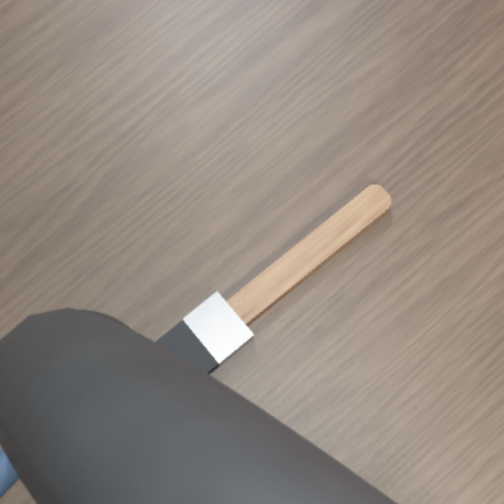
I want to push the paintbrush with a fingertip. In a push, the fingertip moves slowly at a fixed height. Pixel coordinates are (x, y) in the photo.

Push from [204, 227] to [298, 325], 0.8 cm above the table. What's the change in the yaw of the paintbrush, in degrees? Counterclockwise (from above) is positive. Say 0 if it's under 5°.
-27
